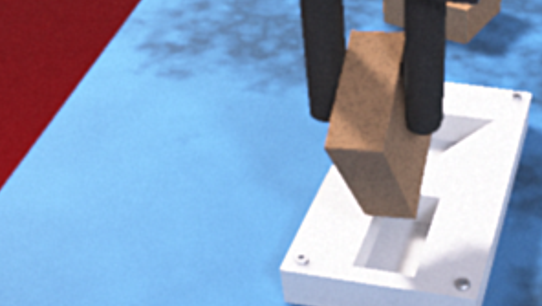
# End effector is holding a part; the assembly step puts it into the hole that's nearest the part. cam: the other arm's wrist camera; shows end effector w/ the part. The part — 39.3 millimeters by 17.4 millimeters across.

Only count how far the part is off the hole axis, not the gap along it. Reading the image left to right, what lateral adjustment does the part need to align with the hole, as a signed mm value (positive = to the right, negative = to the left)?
-1 mm

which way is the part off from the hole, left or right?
right

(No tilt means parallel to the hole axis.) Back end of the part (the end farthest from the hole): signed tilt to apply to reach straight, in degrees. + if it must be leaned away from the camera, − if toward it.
25.8°

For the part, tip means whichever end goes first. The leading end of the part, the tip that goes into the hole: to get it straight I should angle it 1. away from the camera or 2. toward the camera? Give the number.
2

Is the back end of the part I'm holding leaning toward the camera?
Yes.

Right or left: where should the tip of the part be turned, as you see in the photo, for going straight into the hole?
left

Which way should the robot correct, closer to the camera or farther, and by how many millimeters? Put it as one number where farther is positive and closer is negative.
-7 mm
